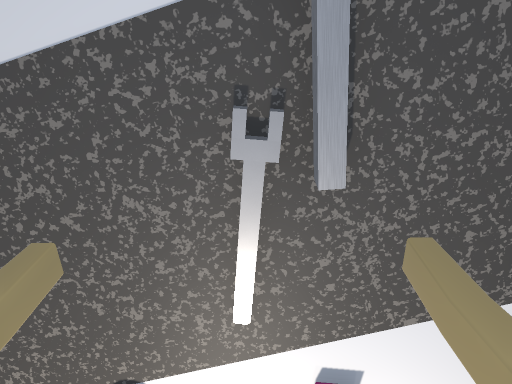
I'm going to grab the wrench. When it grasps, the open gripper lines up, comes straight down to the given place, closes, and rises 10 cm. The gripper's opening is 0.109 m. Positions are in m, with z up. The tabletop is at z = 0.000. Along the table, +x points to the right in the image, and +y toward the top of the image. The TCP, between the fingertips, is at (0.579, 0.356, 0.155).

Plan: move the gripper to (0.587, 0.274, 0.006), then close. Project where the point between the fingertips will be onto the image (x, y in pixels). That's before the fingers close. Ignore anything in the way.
(258, 235)

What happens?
It's held firmly, and lifts cleanly.
